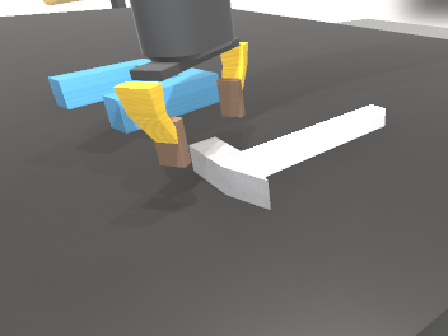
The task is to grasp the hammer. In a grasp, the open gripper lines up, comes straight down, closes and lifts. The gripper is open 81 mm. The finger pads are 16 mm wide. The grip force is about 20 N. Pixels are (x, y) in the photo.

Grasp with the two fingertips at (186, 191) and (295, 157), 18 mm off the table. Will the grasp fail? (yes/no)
no
